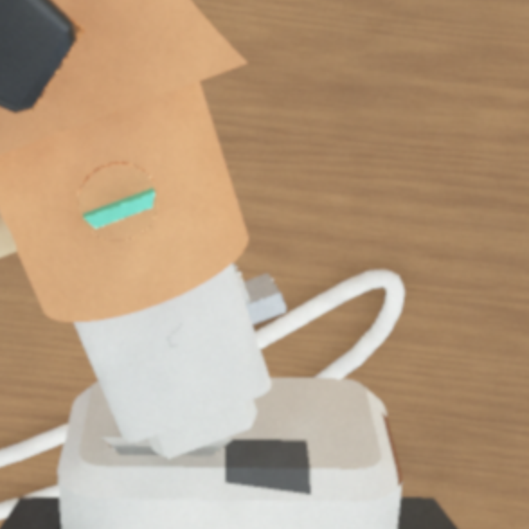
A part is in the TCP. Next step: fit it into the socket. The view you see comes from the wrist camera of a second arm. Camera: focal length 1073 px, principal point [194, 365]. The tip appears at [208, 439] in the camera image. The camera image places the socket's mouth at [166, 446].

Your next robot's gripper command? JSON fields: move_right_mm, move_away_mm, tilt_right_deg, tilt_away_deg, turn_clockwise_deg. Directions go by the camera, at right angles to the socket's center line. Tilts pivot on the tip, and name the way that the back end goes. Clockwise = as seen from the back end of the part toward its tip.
{"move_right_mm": -4.1, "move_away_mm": 2.3, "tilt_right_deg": 17, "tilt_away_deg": 2, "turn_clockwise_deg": 12}
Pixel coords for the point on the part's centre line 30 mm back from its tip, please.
[103, 159]
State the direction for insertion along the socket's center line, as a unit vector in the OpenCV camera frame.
[0.00, 0.88, 0.48]
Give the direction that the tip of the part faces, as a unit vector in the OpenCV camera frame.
[0.30, 0.82, 0.50]
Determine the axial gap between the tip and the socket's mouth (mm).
2.4 mm
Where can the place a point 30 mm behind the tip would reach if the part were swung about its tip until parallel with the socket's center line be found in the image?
[210, 139]
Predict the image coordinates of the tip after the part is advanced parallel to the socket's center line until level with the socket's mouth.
[207, 459]
